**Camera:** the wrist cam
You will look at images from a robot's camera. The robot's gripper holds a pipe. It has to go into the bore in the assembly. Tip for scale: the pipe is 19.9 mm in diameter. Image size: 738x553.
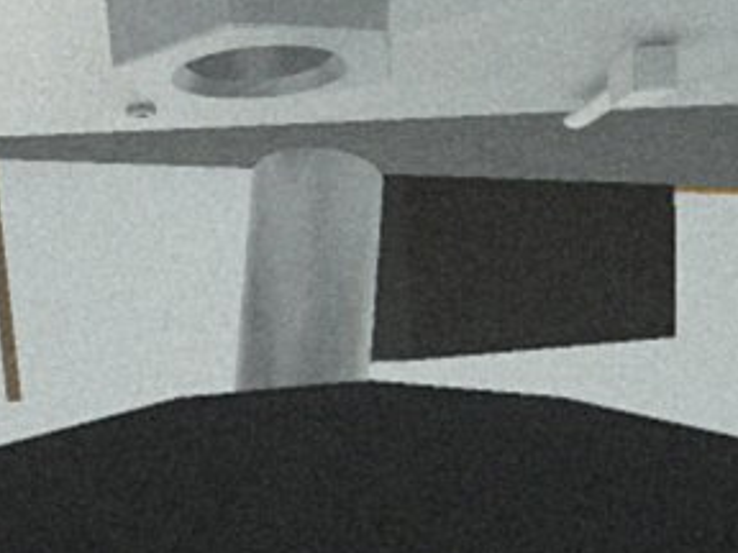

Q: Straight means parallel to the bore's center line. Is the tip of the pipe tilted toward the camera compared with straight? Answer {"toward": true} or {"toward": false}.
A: {"toward": false}
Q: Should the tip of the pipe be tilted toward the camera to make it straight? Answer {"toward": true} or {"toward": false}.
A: {"toward": true}
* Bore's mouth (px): [259, 74]
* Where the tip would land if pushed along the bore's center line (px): [312, 98]
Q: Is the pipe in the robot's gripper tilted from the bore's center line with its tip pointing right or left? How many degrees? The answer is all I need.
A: Right, 8 deg
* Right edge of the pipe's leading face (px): [382, 183]
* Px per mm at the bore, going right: 7.4
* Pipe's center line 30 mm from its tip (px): [301, 371]
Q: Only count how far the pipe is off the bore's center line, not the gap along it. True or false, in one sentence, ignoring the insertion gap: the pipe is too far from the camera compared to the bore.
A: True, it is too far from the camera.
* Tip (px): [317, 179]
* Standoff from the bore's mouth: 11.7 mm
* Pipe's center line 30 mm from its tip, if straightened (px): [329, 377]
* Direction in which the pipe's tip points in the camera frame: [0.08, -0.99, 0.11]
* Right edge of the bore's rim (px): [334, 68]
